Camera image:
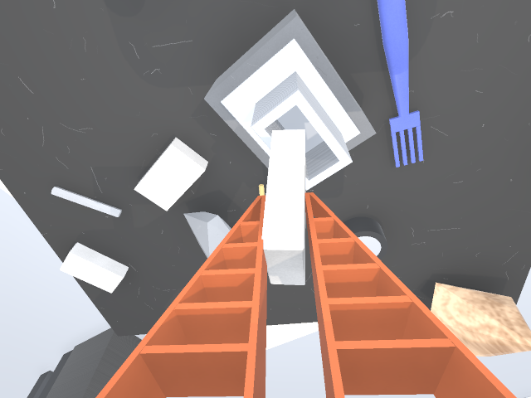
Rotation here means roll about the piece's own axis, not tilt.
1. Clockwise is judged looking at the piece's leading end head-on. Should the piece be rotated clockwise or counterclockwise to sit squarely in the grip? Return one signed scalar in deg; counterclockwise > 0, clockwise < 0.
1

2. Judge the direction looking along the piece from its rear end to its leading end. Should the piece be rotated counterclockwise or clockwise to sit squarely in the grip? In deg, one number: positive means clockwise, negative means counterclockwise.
1

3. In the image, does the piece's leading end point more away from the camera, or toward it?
Away
